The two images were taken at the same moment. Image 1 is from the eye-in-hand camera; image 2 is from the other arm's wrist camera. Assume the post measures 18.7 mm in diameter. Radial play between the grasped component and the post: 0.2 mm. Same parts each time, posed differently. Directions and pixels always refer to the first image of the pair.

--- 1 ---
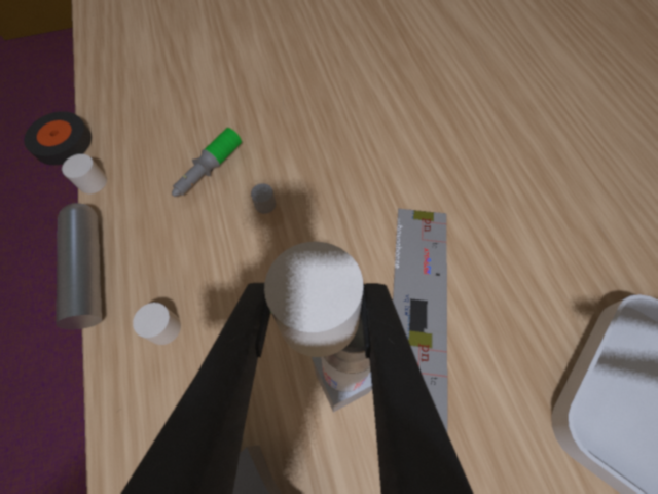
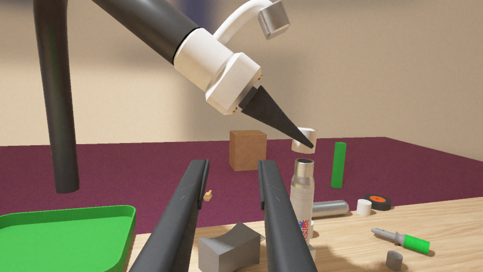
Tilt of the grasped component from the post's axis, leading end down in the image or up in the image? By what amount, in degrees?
3.4 degrees down
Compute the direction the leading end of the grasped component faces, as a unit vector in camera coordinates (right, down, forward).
[0.03, 0.49, 0.87]

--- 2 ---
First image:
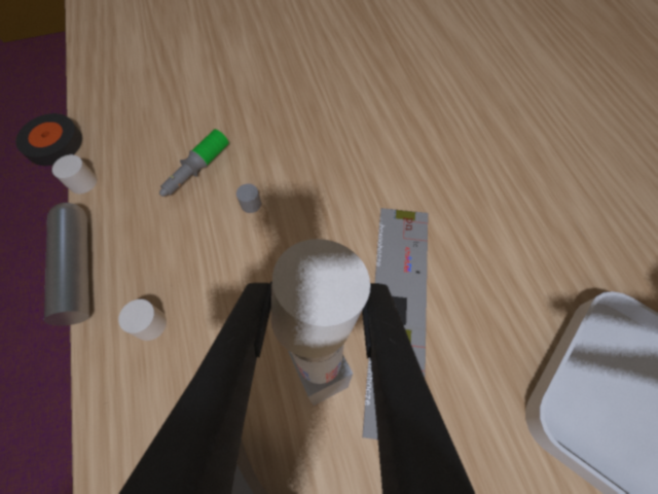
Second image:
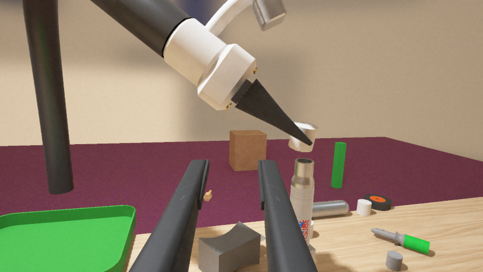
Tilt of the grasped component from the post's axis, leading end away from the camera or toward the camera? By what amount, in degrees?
6.0 degrees toward
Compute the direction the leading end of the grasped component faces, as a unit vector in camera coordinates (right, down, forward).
[-0.14, 0.55, 0.83]

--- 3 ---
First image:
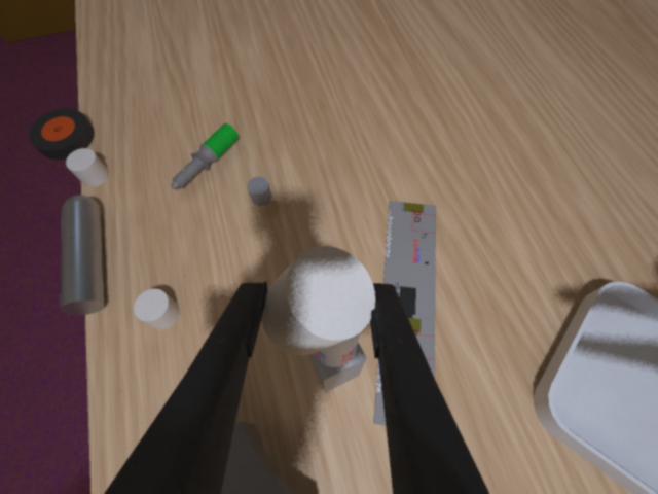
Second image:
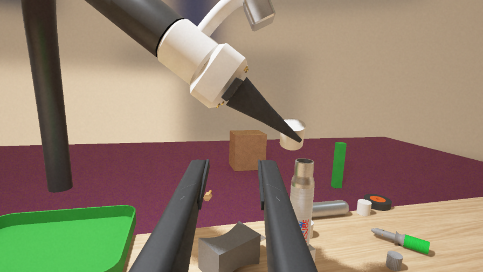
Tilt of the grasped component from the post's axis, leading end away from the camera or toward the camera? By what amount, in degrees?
3.7 degrees away
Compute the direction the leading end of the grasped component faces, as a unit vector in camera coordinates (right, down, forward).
[-0.40, 0.38, 0.83]
